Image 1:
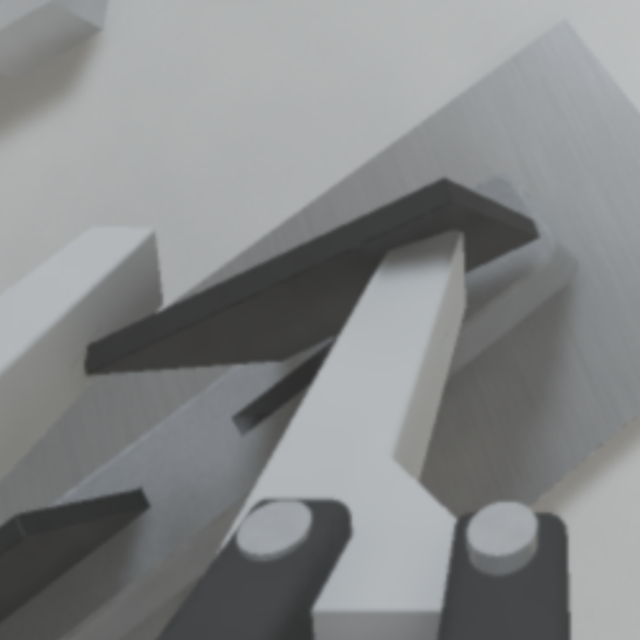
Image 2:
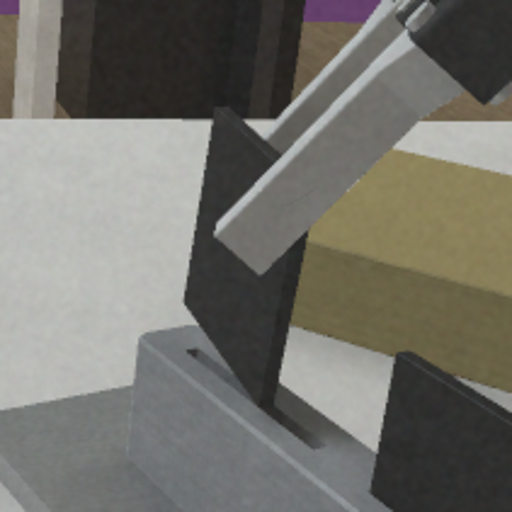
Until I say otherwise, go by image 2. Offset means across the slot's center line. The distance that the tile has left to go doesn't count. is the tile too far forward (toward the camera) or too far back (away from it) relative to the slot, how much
too far back, 8.1 mm
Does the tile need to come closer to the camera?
Yes.
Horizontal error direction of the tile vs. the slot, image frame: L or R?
L
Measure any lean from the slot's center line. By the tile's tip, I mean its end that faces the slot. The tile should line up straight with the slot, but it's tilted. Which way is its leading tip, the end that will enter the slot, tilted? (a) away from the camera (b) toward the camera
a
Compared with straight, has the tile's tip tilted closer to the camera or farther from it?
Farther from the camera.
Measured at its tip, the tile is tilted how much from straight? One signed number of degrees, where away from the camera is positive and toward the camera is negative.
+2°
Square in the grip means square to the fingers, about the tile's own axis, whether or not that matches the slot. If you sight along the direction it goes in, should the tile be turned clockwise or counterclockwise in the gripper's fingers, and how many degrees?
Clockwise, 25 degrees
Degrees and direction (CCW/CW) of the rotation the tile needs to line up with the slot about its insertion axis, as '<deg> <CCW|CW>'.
13 CCW
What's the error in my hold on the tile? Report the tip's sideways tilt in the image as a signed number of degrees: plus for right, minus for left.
-2°
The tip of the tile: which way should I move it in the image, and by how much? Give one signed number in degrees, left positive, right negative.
-2°
